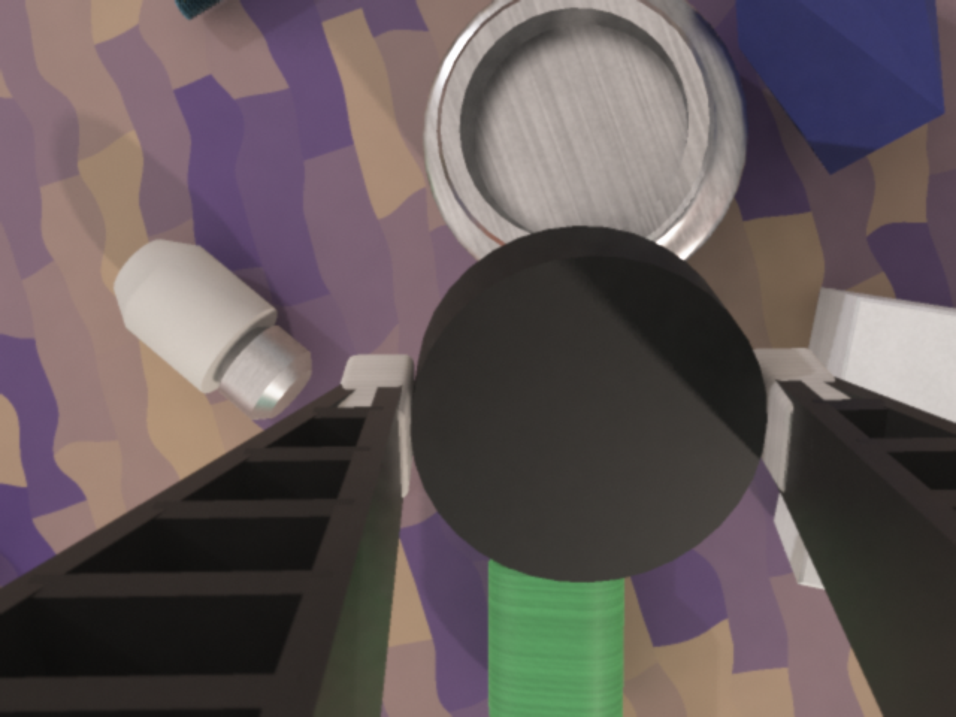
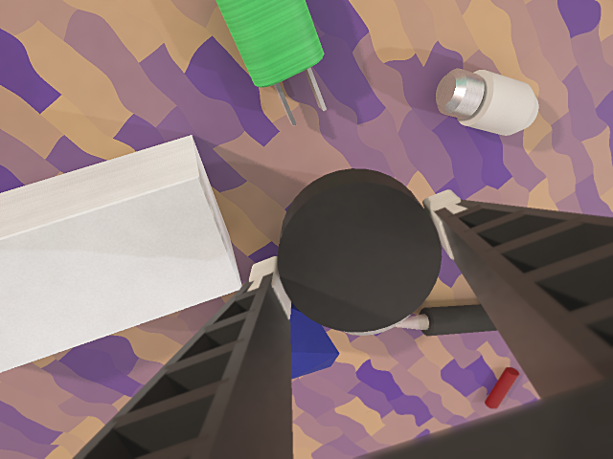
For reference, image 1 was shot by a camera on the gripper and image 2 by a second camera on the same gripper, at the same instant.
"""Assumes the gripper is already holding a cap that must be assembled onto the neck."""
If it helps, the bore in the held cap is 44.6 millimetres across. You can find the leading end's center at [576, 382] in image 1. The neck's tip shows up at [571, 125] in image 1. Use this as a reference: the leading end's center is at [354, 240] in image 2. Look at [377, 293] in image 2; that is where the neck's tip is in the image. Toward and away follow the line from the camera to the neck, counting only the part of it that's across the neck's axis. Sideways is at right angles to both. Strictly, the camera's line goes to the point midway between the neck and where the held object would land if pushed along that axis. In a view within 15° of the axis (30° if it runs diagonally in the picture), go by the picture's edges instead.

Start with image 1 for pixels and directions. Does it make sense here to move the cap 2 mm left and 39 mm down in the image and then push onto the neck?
No. That move goes the wrong way. Swing the cap's rear end 10 degrees left and 14 degrees up in the image, pivoting on its leading end. Move the cap 2 mm left and 39 mm up in the image. Then push it straight on.
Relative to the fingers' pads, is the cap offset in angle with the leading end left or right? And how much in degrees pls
0 degrees
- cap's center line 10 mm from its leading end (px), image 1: [583, 409]
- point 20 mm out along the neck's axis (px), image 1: [558, 109]
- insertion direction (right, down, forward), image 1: [0.18, -0.11, 0.98]
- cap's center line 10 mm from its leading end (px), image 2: [357, 252]
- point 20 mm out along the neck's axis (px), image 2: [399, 327]
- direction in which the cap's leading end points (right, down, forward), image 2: [0.00, -0.35, 0.94]
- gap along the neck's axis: 14 mm
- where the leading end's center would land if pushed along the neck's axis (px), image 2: [340, 220]
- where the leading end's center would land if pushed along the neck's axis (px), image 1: [584, 371]
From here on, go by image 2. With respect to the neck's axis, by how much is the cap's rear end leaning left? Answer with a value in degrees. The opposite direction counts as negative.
8
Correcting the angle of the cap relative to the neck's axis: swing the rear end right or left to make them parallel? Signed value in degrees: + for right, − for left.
8
